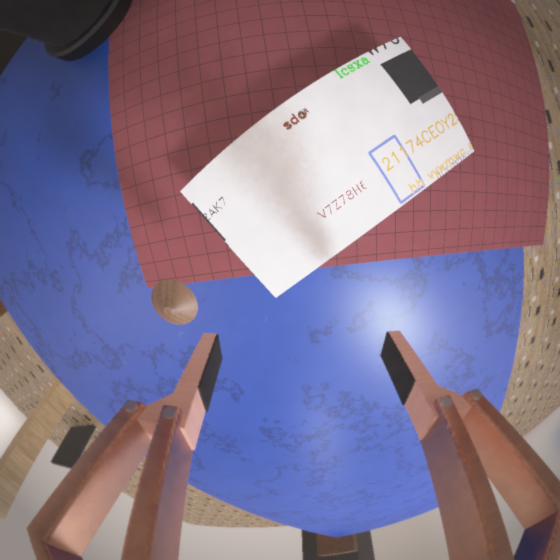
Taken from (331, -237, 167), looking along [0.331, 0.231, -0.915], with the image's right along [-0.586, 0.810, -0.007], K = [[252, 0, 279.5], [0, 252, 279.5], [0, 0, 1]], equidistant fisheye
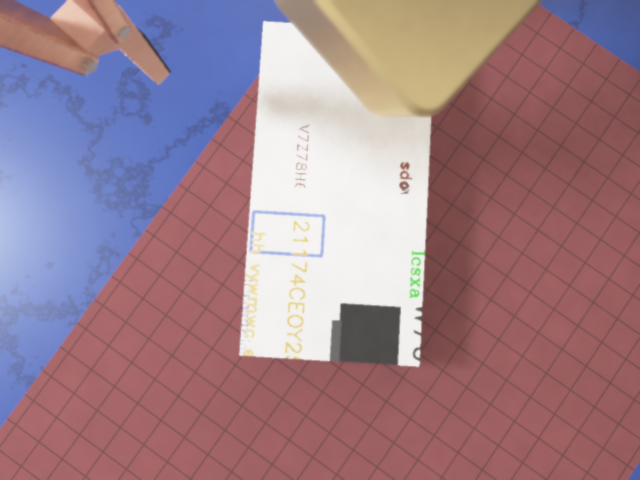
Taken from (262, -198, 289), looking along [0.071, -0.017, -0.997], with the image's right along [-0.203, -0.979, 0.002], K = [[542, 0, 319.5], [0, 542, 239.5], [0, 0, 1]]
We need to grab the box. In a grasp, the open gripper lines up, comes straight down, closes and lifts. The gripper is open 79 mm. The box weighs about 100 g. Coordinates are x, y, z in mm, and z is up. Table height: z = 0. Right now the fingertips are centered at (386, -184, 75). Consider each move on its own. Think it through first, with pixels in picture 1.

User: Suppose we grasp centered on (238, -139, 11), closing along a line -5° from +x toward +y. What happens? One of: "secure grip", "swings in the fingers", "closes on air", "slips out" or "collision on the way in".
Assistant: Open fingertips: (437, 205) and (491, 139)
Their height above the table: 11 mm
Way in: clear.
Between the pads: nothing. They close 8 mm to the side of it.
Answer: closes on air

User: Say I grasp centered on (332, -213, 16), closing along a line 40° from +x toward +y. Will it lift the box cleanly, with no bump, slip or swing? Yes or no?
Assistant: Open fingertips: (310, 134) and (315, 261)
Their height above the table: 16 mm
Way in: a finger hits the box at (314, 269).
Answer: No

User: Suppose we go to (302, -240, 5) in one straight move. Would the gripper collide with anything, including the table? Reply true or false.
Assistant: Path of the gripper's tip: (304, 347) to (305, 135)
Height above the table: 75 mm to 5 mm
After 79 mm, a finger hits the box at (376, 184).
Answer: true
